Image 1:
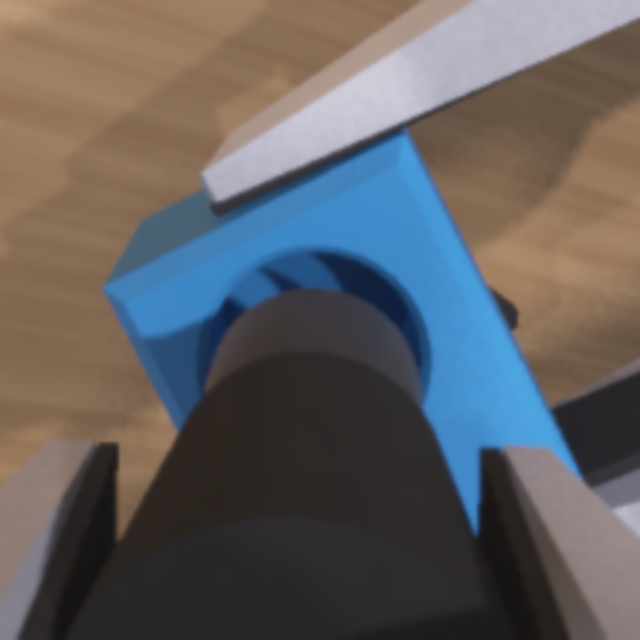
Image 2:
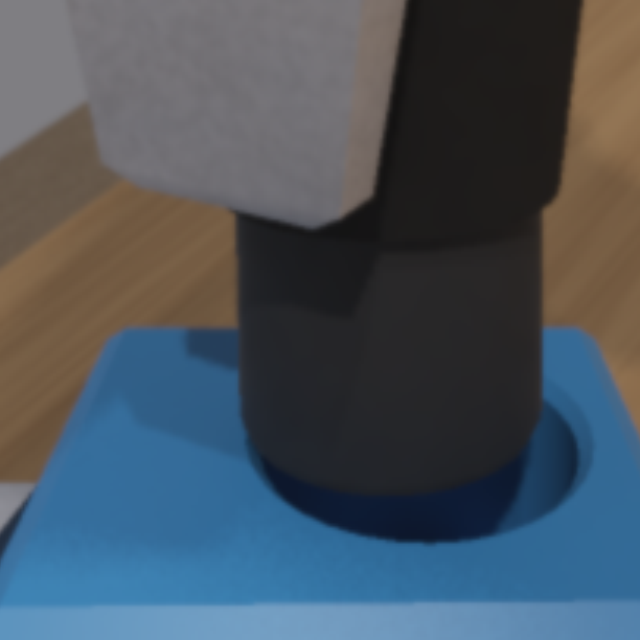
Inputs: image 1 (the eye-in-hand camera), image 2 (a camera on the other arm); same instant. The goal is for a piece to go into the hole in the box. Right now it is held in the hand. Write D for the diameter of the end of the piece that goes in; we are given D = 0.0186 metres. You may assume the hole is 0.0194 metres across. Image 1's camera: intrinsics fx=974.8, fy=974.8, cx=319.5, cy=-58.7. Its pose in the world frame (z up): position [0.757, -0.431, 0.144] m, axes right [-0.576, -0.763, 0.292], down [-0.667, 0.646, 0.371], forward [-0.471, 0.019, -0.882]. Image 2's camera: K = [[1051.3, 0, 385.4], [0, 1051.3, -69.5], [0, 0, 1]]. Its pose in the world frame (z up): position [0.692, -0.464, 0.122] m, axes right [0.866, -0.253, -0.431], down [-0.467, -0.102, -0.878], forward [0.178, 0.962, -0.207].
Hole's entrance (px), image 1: [313, 362]
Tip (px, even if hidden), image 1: [314, 385]
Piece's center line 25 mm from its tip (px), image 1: [301, 590]
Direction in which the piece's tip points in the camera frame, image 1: [0.03, -0.06, 1.00]
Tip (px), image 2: [391, 410]
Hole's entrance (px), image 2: [418, 426]
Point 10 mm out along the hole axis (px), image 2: [421, 269]
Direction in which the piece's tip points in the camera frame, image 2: [0.01, 1.00, 0.06]
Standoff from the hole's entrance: 1 mm
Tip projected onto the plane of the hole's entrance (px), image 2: [391, 419]
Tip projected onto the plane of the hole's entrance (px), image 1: [314, 382]
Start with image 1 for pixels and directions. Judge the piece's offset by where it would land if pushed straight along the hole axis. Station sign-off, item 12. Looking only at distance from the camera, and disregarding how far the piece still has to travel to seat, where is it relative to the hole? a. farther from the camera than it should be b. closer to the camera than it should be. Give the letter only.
a
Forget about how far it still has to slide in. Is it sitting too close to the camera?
No
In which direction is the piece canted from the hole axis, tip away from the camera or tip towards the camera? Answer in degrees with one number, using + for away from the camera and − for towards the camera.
-2.2
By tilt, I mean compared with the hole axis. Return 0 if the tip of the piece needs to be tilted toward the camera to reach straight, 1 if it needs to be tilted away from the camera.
1
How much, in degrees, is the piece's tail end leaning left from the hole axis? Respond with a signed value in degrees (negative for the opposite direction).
1.3
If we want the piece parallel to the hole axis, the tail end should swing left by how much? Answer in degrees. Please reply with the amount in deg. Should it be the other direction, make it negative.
-1.3
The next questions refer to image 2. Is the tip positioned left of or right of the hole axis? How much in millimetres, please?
Left, 2 mm
